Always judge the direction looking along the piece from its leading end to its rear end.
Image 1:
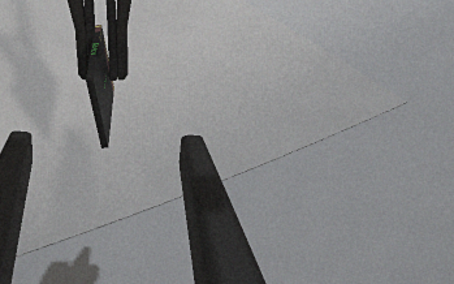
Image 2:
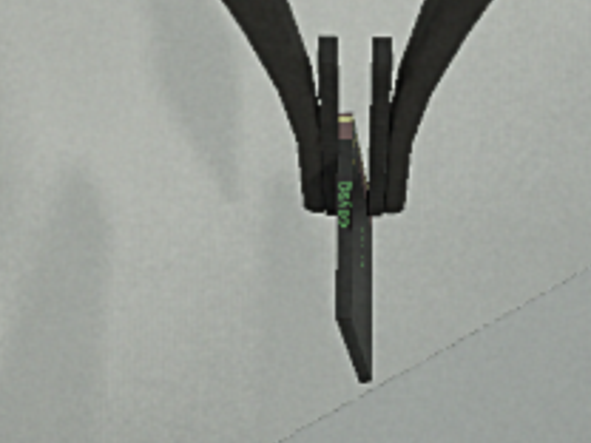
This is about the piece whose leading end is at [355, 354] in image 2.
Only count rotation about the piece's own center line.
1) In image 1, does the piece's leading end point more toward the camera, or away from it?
Toward
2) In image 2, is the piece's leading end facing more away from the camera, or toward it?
Toward
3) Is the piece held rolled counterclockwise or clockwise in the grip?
Counterclockwise
